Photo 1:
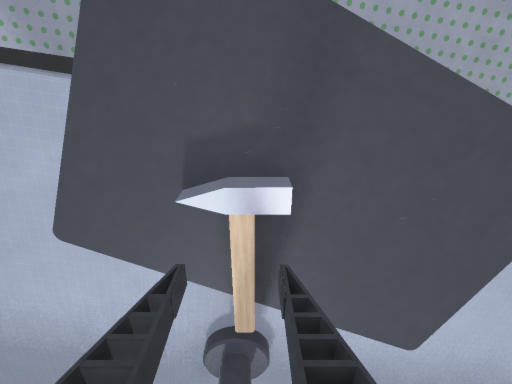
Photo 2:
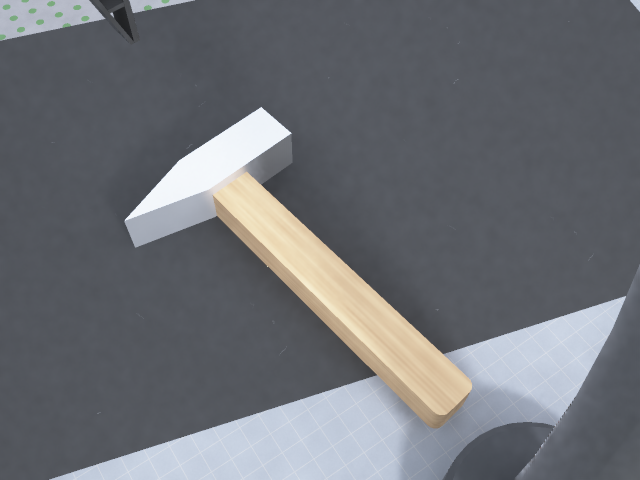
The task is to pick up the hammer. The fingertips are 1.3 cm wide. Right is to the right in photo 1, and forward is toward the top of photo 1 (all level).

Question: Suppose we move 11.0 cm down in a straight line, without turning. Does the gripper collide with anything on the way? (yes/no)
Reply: yes
